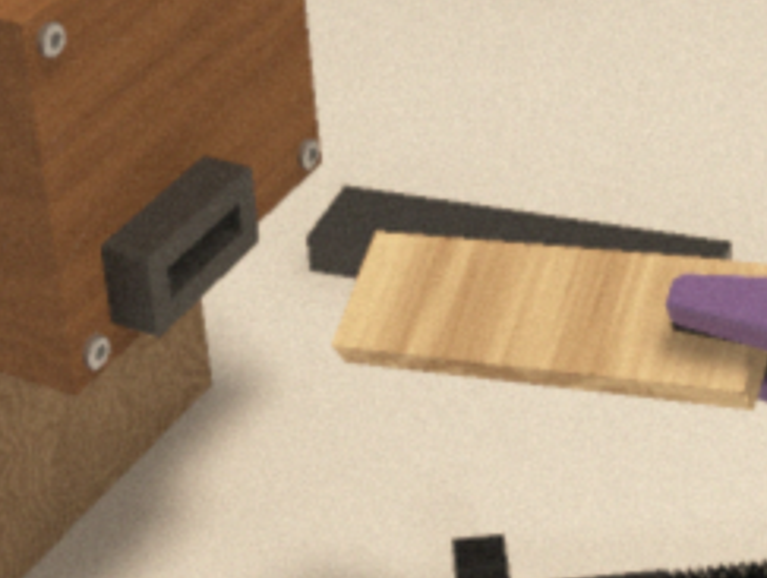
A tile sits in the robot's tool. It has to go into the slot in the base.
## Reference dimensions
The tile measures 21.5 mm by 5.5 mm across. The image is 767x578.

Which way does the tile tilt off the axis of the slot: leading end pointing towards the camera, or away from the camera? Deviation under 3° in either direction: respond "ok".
away
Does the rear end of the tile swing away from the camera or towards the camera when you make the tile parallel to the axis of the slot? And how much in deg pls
away, 6°
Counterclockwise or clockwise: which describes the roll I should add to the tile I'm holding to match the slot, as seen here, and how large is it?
Clockwise, 27°.
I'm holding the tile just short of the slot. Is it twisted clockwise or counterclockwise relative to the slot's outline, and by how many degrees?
Counterclockwise, 27 degrees.
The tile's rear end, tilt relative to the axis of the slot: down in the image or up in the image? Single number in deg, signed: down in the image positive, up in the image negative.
-8
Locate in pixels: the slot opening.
(205, 249)
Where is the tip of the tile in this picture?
(360, 296)
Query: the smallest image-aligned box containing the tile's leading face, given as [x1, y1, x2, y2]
[329, 232, 389, 362]
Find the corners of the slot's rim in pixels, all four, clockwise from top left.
(167, 268), (238, 202), (242, 232), (171, 299)
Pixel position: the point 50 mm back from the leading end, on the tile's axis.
(628, 323)
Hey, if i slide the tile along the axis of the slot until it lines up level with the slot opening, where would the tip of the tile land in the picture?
(201, 254)
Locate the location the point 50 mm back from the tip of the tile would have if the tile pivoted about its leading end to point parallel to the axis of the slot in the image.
(634, 370)
